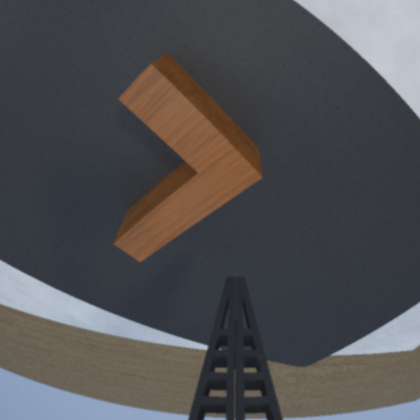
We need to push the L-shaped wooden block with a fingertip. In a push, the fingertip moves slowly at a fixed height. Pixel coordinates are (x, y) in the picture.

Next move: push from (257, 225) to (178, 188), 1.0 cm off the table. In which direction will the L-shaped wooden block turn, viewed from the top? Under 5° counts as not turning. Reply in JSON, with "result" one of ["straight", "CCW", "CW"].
{"result": "CW"}
